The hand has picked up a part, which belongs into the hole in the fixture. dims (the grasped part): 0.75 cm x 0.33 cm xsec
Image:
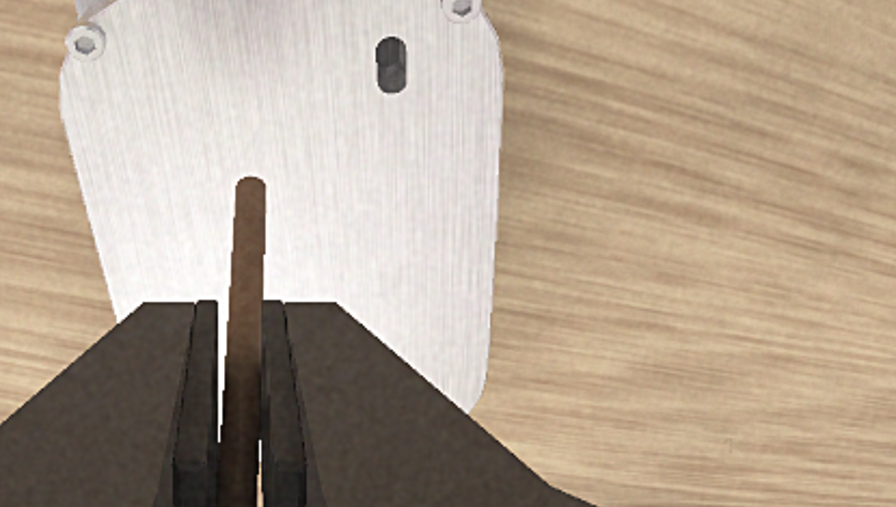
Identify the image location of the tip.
[250, 202]
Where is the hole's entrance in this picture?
[391, 65]
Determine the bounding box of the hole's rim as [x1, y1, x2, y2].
[375, 36, 407, 93]
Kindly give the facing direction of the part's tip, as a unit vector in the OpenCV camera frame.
[0.04, -0.68, 0.73]
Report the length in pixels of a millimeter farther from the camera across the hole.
7.3
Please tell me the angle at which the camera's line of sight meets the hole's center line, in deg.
30°
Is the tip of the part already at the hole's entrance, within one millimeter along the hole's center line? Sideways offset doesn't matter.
no
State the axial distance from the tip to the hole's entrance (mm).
17.1 mm
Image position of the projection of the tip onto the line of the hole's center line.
[412, 146]
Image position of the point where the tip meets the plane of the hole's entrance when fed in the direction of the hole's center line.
[249, 118]
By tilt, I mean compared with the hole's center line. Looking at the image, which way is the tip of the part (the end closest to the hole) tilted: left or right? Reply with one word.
right
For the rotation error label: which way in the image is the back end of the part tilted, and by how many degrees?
Left, 3°
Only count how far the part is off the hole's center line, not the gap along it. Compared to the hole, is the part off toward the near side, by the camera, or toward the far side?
Toward the far side, 4.7 mm.
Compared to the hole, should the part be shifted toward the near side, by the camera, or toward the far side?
Toward the near side, 4.7 mm.
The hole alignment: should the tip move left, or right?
right
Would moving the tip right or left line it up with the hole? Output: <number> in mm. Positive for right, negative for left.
17.7
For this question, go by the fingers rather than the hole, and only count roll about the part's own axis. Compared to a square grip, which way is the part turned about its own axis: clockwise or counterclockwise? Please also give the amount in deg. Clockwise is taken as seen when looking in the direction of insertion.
0°
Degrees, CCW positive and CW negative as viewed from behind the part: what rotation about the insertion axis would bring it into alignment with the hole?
7°
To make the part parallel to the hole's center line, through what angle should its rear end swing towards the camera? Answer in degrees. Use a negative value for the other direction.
4
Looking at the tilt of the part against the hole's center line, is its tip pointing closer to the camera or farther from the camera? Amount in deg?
closer, 4°
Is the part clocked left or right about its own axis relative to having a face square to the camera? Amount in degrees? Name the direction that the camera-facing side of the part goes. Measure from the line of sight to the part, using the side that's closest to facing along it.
left, 2°
